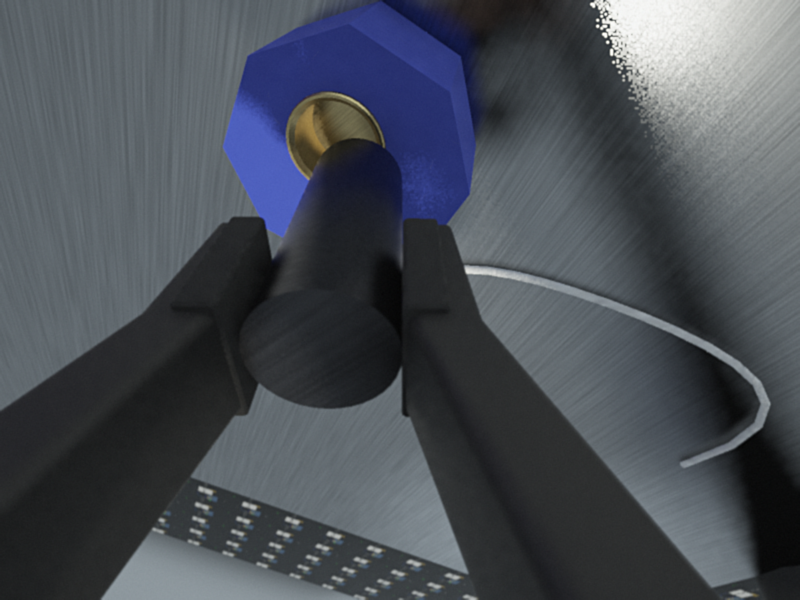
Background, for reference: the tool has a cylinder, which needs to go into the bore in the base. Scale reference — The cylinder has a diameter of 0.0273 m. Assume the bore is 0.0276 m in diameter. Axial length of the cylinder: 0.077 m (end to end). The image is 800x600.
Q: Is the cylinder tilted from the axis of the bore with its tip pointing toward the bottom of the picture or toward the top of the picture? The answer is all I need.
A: Down
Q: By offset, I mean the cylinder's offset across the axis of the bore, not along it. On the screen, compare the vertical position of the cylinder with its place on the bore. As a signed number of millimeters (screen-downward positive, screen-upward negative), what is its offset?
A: +6.2 mm
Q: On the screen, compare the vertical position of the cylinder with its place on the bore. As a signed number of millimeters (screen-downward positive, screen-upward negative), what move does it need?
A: -6.2 mm
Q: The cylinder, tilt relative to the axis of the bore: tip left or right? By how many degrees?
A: Left, 9.8 deg
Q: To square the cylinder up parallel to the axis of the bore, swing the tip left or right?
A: Right
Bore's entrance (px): (334, 147)
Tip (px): (358, 183)
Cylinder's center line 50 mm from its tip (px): (340, 269)
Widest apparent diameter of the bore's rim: 90 px
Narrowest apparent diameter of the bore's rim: 76 px
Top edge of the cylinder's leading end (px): (355, 138)
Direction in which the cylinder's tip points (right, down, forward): [0.00, -0.59, 0.81]
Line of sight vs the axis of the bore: 28.8 deg
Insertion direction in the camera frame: [0.18, -0.65, 0.74]
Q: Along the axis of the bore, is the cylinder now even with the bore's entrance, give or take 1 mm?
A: No
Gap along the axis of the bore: 10.9 mm
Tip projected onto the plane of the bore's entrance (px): (366, 167)
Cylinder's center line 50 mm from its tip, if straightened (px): (304, 284)
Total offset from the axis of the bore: 12.0 mm
